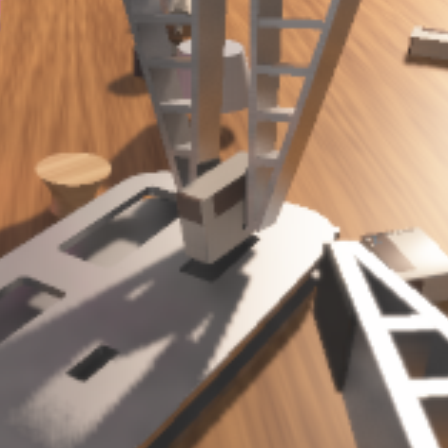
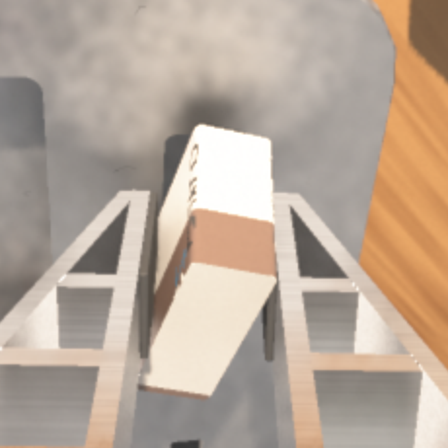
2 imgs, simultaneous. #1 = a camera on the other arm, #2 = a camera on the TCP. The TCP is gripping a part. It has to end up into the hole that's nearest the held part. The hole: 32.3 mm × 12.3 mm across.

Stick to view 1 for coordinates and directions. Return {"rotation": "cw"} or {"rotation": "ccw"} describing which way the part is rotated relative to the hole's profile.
{"rotation": "cw"}

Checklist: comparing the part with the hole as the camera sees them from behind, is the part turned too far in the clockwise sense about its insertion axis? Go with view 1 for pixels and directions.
Yes

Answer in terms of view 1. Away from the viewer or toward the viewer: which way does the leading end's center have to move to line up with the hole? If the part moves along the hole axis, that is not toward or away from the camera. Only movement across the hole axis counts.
Toward

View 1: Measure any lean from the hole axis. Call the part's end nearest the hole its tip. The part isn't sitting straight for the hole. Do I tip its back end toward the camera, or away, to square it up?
Away

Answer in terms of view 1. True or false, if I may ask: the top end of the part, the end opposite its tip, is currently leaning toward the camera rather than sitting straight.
True

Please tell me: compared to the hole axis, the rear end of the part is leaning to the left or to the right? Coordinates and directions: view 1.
Left

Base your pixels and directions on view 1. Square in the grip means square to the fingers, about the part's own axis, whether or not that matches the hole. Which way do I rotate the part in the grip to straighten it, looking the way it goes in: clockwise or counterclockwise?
counterclockwise
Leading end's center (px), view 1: [229, 236]
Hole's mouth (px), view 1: [221, 253]
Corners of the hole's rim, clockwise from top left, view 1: [177, 270], [228, 227], [262, 237], [212, 282]
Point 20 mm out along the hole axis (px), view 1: [225, 196]
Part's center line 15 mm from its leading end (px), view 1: [224, 195]
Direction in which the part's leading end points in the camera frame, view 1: [0.16, 0.93, 0.34]
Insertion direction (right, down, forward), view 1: [-0.01, 0.95, 0.33]
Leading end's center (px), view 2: [203, 201]
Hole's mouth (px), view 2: [202, 213]
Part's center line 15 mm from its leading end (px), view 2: [201, 290]
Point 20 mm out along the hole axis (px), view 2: [219, 321]
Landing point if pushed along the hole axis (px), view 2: [201, 185]
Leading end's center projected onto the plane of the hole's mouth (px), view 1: [229, 245]

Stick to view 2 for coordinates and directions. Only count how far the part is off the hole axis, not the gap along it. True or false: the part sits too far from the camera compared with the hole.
False

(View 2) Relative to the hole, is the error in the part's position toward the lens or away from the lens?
Toward the lens
